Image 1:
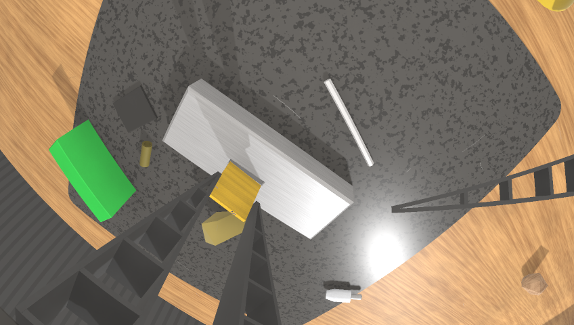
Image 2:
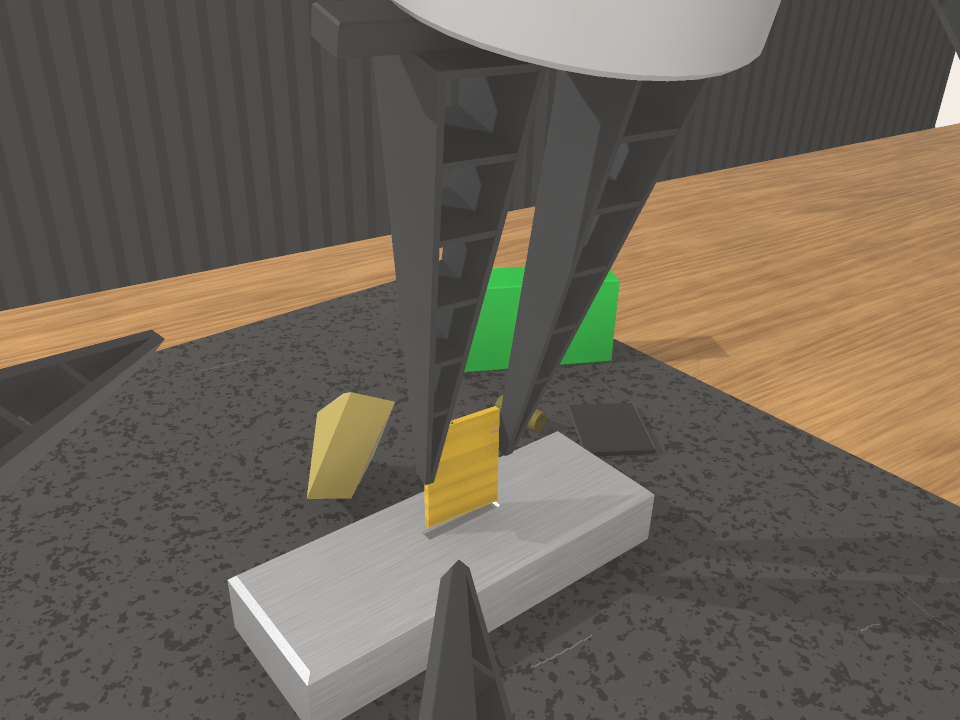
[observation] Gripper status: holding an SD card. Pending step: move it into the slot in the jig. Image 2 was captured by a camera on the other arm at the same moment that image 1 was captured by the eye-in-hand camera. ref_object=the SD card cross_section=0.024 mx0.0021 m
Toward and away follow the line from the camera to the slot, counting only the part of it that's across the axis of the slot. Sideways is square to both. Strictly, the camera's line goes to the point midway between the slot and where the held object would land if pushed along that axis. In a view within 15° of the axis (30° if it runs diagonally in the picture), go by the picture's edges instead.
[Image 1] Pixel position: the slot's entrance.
(245, 172)

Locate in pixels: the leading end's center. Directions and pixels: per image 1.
(244, 174)

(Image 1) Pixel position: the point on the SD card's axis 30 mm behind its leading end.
(227, 205)

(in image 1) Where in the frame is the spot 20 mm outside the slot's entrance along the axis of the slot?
(236, 191)

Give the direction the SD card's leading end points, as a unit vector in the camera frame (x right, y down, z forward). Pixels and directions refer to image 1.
[0.18, -0.50, 0.85]

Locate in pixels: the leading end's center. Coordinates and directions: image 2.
(462, 512)

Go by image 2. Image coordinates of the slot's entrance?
(461, 518)

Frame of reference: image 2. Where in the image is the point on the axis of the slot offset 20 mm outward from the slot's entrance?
(462, 463)

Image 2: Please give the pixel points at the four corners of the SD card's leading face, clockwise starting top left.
(425, 524), (493, 497), (497, 501), (429, 528)

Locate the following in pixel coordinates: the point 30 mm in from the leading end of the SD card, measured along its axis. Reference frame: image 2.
(462, 425)

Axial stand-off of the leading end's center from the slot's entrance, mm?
2.3 mm

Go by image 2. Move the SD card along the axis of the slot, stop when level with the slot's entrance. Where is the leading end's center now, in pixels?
(462, 518)

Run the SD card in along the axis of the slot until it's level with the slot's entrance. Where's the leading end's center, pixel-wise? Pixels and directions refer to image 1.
(246, 172)

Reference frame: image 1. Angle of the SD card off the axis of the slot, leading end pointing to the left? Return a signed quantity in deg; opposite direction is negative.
-1.1

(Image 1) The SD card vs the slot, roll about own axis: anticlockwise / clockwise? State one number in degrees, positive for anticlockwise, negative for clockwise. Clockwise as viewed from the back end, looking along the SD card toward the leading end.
-4.4

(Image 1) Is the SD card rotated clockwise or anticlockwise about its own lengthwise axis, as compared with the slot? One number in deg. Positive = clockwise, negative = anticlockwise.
4.4

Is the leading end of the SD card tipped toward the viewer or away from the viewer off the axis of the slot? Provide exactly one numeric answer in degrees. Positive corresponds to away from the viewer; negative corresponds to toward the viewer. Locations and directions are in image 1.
-2.1

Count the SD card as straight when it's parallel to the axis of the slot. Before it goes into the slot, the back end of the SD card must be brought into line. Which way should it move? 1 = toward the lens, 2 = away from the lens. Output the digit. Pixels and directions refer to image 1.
1

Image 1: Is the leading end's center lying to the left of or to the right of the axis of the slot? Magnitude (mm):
0.0 mm
